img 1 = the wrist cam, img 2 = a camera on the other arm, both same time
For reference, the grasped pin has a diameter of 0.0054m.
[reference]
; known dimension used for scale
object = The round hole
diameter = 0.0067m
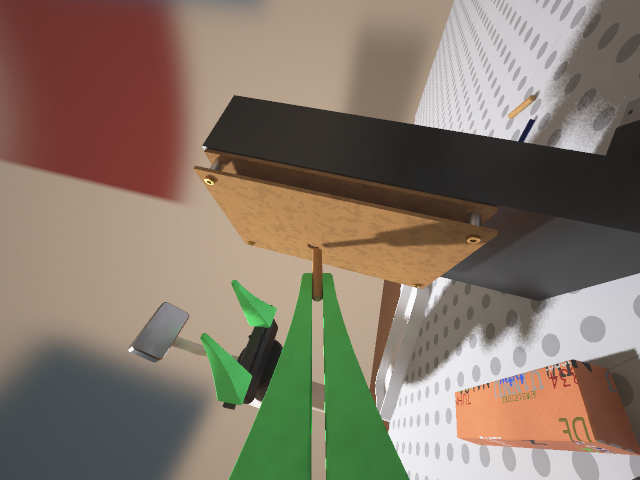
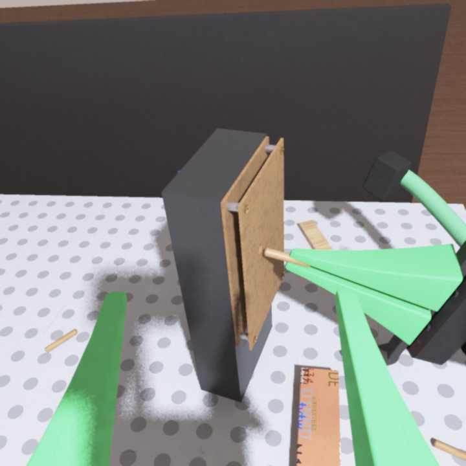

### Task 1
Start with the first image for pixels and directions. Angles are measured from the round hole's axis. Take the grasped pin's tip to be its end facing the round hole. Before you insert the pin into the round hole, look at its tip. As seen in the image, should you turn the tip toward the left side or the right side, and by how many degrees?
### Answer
The right side, 14.1 degrees

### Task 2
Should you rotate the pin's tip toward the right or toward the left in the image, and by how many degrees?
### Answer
Toward the right, 14.1°

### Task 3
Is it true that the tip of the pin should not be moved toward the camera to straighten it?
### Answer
No

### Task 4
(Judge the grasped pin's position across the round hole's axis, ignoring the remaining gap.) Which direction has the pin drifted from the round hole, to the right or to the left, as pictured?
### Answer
It has drifted to the right.

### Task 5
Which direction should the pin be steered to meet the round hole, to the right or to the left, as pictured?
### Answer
It should be steered to the left.

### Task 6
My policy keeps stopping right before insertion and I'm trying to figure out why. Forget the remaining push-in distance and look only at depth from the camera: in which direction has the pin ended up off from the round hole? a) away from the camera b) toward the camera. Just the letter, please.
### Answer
b
